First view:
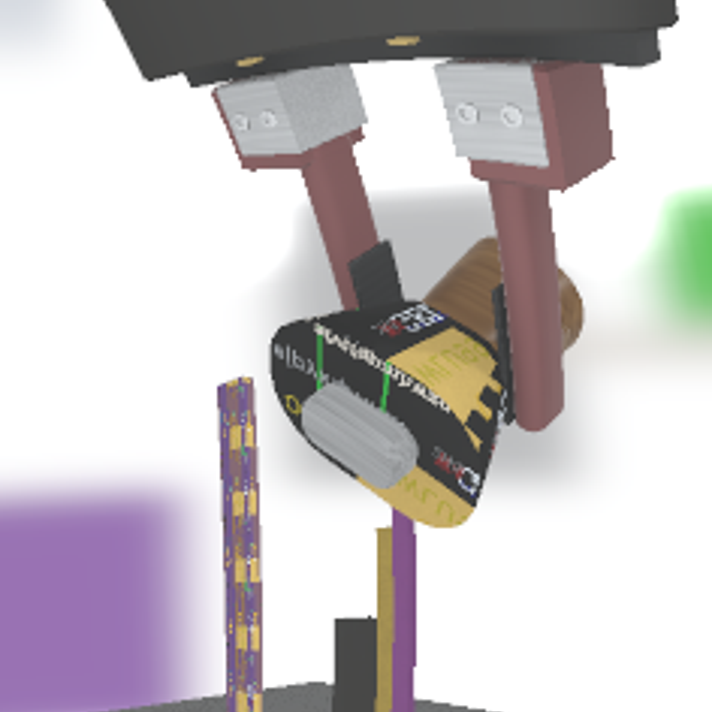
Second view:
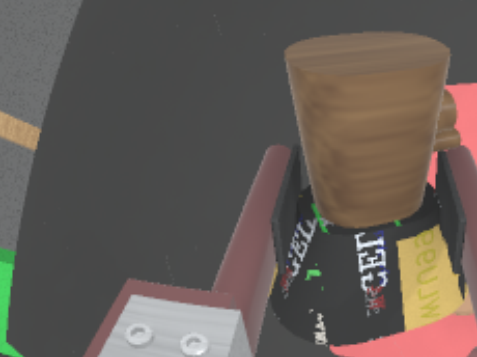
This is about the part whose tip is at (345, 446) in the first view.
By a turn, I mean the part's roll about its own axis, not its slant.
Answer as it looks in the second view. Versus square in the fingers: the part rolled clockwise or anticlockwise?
Anticlockwise
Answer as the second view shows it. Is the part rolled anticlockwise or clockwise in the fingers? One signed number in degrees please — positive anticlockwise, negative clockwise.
19.4
